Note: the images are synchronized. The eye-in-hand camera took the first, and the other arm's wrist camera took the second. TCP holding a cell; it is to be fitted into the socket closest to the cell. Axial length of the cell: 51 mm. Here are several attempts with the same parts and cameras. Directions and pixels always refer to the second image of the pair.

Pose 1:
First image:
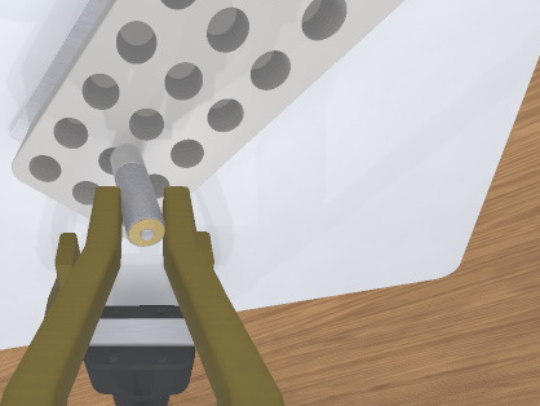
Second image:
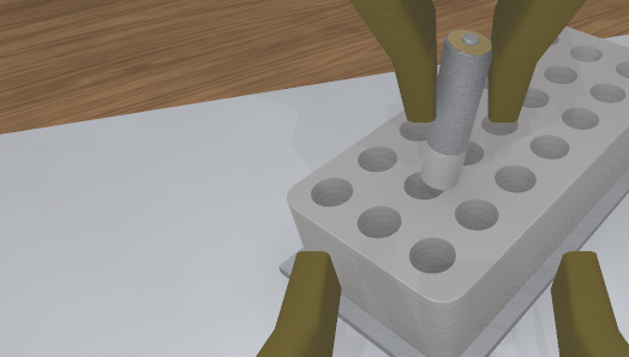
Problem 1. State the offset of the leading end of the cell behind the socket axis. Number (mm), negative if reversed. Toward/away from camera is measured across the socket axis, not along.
2.8
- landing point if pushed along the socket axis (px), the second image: (439, 179)

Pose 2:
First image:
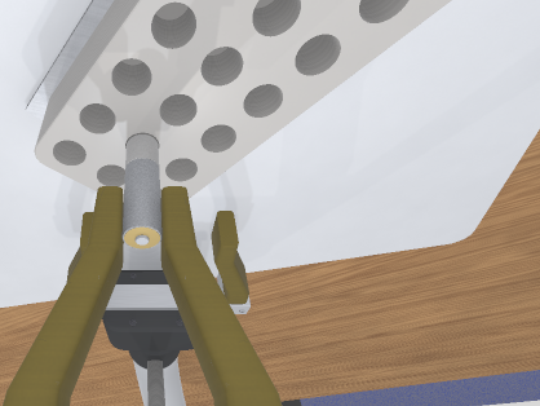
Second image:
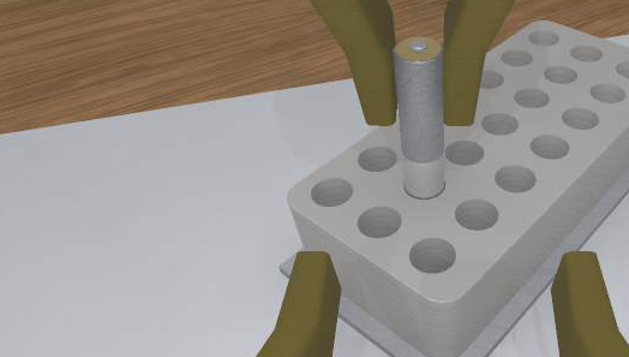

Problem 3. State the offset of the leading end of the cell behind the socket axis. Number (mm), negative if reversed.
0.0
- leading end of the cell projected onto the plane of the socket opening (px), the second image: (424, 185)

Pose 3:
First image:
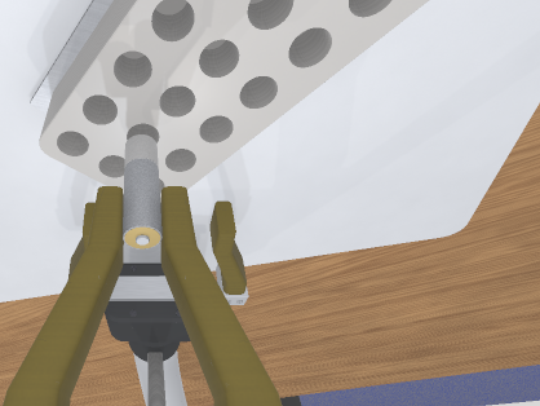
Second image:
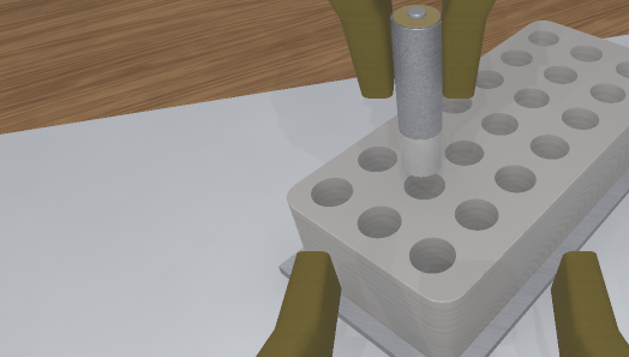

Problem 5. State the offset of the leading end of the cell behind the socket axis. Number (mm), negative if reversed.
1.4
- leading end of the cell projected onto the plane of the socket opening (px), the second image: (422, 182)
